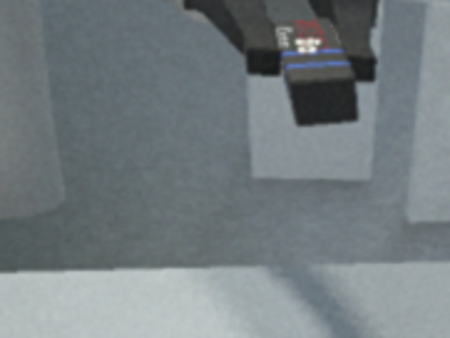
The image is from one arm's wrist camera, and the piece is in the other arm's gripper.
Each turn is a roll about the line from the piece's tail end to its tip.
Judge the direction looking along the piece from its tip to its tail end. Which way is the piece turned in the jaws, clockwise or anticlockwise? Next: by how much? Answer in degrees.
8 degrees anticlockwise
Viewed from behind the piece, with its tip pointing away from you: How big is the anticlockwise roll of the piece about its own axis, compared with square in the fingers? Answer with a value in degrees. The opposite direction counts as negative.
-8
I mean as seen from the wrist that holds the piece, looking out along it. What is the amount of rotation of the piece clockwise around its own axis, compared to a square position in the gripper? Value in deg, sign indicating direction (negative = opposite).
8
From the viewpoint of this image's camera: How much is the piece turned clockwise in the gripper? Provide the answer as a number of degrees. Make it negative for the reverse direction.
-8
